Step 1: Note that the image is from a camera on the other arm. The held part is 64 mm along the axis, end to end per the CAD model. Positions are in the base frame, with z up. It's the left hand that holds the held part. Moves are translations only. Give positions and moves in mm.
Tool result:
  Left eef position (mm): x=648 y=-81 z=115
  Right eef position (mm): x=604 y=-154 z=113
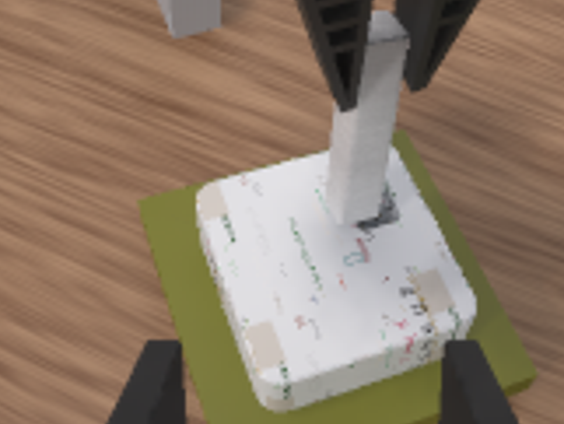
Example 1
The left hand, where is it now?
x=648 y=-81 z=115
